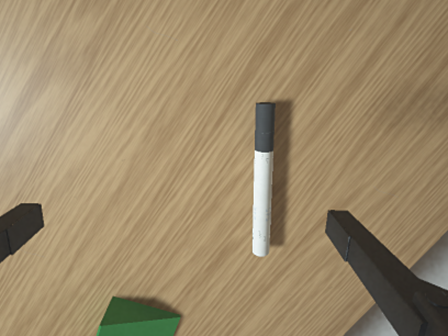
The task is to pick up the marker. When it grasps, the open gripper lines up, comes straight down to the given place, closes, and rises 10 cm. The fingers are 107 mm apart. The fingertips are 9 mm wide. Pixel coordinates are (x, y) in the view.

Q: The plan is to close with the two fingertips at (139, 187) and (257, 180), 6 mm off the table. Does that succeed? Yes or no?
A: No
